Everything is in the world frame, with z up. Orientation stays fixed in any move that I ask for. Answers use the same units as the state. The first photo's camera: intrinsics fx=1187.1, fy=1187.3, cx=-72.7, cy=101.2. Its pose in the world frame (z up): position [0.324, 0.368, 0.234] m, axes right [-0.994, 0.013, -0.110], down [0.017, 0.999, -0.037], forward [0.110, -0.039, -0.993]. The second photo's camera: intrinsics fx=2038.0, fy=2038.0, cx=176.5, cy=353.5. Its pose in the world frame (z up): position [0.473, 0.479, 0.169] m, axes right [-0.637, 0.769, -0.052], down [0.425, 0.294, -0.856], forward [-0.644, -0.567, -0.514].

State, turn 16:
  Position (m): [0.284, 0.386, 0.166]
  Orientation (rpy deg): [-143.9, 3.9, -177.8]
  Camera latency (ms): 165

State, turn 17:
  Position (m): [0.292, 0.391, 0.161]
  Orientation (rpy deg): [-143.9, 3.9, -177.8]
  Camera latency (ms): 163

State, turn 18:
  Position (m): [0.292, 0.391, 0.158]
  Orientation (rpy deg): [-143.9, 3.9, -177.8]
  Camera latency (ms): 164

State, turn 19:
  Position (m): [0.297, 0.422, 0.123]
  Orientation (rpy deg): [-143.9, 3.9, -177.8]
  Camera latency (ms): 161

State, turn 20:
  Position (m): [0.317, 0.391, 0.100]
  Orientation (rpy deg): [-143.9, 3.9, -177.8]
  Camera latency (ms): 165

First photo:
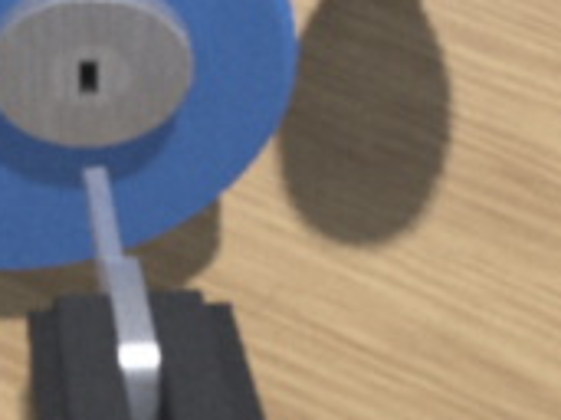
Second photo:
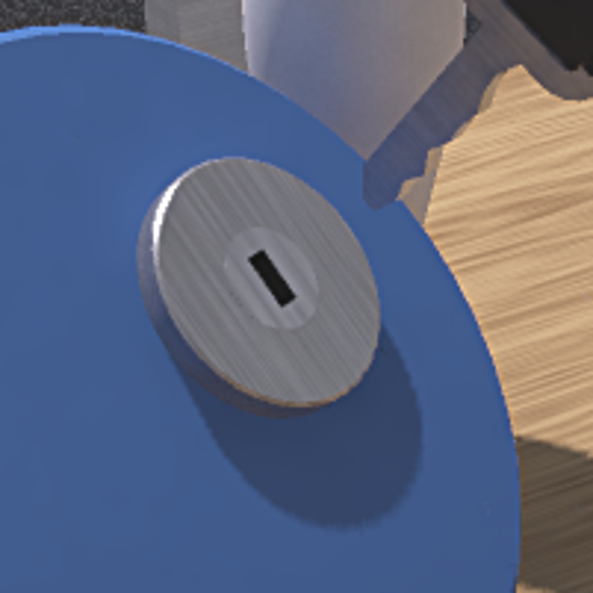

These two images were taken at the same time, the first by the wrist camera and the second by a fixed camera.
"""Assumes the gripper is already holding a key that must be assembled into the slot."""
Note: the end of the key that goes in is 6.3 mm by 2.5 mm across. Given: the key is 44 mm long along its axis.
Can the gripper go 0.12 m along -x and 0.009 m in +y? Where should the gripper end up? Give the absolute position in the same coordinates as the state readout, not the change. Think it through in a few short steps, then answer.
Now at [0.317, 0.391, 0.100]
Move by [-0.120, 0.009, 0.000]
x: 0.317 - 0.120 = 0.197
y: 0.391 + 0.009 = 0.400
z: 0.100 + 0.000 = 0.100
Final answer: [0.197, 0.400, 0.100]
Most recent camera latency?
165 ms
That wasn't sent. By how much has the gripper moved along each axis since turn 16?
[0.033, 0.005, -0.066]
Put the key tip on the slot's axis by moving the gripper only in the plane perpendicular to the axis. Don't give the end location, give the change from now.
[0.000, 0.000, 0.000]
